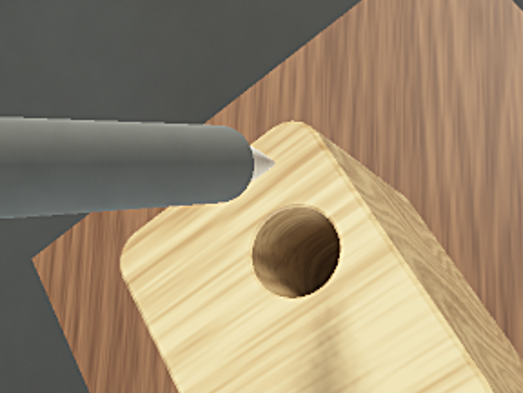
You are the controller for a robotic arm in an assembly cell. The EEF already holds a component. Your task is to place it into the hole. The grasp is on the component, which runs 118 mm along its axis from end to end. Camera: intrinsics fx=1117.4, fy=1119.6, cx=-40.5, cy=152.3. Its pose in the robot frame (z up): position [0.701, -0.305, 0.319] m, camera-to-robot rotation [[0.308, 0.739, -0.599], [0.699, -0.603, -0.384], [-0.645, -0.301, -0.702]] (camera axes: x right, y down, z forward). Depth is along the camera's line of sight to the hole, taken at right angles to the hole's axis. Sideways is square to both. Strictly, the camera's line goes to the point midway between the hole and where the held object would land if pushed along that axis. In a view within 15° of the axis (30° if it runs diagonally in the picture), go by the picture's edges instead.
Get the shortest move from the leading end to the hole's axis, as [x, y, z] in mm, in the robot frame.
[1.4, -10.4, 0.0]

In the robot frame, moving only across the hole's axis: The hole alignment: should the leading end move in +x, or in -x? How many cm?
0.14 cm +x

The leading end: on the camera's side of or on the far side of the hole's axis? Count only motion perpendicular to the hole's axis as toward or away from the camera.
camera's side

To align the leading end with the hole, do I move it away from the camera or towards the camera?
away

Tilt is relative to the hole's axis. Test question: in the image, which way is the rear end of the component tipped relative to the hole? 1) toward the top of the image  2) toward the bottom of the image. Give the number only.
2

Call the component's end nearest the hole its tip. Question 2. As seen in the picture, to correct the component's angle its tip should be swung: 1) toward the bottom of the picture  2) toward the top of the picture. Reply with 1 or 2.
1

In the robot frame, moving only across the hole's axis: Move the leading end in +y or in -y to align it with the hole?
-y

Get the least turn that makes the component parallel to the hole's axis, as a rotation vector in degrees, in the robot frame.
[-10, -15, 0]

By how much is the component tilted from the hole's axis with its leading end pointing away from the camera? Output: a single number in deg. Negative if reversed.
10

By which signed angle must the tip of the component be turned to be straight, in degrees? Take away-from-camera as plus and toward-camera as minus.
-10°

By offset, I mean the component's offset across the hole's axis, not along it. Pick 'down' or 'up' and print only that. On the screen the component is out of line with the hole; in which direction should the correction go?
down

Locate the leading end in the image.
[271, 163]

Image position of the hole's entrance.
[293, 251]

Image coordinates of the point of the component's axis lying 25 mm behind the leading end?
[187, 164]

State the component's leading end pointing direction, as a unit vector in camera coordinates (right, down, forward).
[0.65, 0.00, 0.76]

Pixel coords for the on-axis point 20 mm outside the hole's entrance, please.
[237, 220]

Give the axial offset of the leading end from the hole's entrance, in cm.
2.53

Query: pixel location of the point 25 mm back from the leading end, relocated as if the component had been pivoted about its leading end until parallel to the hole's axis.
[187, 107]

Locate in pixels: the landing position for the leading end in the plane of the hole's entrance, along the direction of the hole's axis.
[340, 208]
